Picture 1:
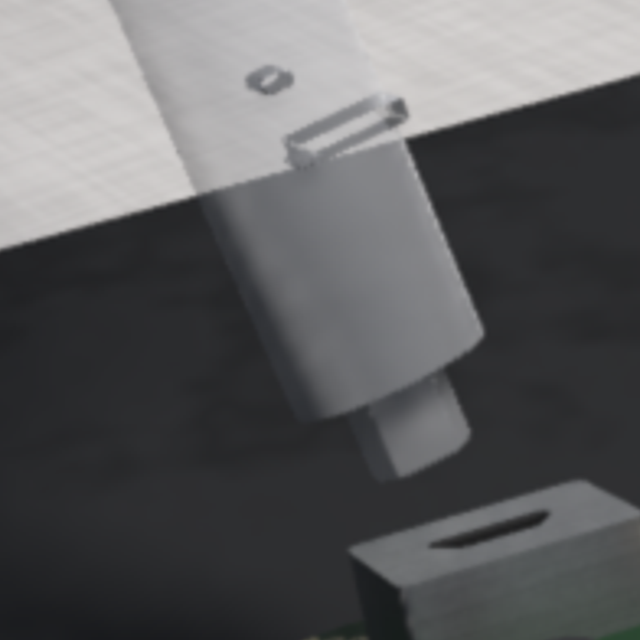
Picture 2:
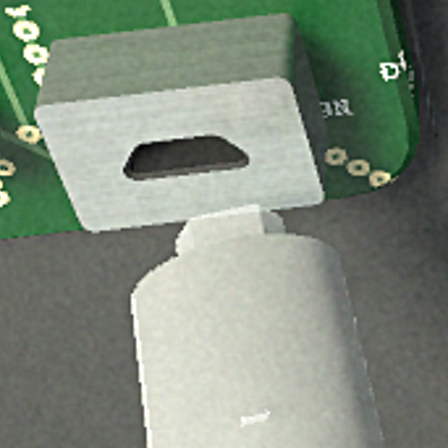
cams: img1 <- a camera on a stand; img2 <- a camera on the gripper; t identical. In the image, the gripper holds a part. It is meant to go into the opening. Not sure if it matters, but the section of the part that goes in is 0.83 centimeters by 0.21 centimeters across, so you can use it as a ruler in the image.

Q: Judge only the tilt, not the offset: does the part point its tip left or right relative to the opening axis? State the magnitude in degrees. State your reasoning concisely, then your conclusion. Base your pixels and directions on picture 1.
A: Tip at (427,460)
30 mm back along its center line: (270,98)
If it were straight, that would be at (344,72)
The difference has a component of 77.5 px left
At about 13.72 px/mm, that's 77.5 / 13.72 = 5.6 mm
Its tail end leans asin(5.6 / 30) = 11° that way, so its tip points right
Final answer: right, 11°
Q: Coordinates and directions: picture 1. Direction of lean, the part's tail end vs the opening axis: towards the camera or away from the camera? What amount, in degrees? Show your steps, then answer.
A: If it were straight, the part would be seen about 75° from end-on
It's seen about 73° from end-on
Its tail end leans 75 - 73 = 2° towards the camera, so its tip points away from the camera
Final answer: towards, 2°
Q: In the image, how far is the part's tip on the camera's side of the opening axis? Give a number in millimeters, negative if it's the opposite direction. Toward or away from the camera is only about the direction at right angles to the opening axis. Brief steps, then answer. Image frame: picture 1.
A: Picture 1: tip at (427,460), opening at (493,531)
Picture 2: tip at (226,219), opening at (183,156)
Let g be the gap along the axis, d the offset away from picture 1's camera, and s the offset to the right in picture 1
s ≈ -3.9 mm
In picture 1 it looks 6.3 mm out along the axis: 0.96 g + 0.28 d = 6.3
In picture 2 it looks 4.4 mm out along the axis: 0.67 g + 0.74 d + 0.06 s = 4.4
Solving: g = 6.4 mm, d = 0.4 mm
Final answer: -0.4
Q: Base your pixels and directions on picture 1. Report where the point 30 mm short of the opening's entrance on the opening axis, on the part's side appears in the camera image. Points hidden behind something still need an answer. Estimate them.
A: (414,148)
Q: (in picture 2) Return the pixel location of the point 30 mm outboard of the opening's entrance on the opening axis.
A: (140,445)
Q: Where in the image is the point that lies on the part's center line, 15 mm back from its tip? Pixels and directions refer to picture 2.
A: (250,354)
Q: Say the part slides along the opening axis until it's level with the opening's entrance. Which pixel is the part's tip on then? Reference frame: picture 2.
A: (232,165)
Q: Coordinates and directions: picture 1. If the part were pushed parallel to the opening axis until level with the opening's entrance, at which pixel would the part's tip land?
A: (443,540)
